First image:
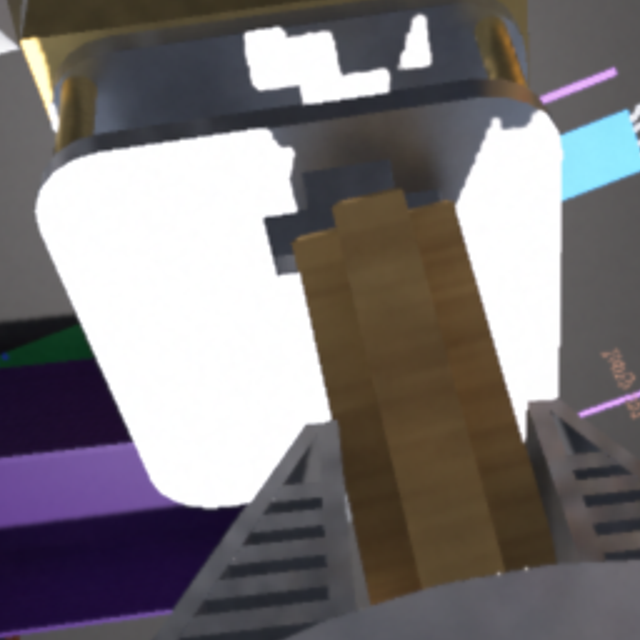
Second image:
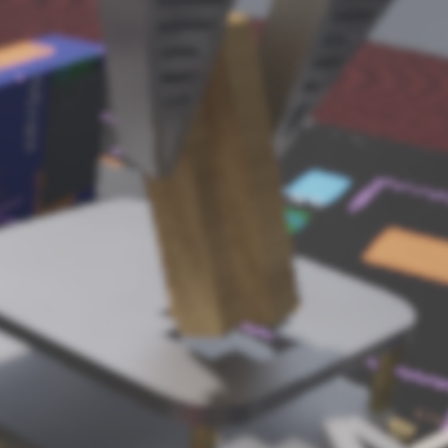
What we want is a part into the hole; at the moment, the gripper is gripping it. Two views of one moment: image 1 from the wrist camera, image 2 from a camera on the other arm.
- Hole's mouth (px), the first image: (356, 234)
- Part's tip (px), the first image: (375, 230)
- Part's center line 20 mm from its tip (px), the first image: (408, 358)
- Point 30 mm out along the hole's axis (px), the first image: (382, 393)
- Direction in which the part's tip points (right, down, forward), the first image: [-0.25, -0.89, 0.39]
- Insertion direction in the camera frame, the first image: [-0.17, -0.72, 0.68]
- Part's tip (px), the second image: (237, 320)
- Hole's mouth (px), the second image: (228, 328)
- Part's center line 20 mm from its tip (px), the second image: (218, 215)
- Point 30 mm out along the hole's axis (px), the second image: (250, 177)
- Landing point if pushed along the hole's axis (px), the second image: (234, 338)
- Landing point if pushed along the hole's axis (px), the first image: (372, 213)

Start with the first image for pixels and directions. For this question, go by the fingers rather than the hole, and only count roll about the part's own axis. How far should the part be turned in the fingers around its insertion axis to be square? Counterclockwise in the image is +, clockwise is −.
-8°

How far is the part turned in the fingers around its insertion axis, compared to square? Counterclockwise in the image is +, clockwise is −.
8°

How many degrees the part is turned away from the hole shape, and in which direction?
4° counterclockwise

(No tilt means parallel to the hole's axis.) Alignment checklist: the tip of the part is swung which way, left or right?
left

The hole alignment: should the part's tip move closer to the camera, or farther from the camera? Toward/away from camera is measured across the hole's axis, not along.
Farther

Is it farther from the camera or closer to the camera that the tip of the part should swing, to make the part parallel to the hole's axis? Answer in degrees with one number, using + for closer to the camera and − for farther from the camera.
-19

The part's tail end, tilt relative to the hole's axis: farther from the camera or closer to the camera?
Farther

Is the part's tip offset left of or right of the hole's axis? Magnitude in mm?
2.8 mm right

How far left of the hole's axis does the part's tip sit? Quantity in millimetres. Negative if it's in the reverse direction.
-2.8
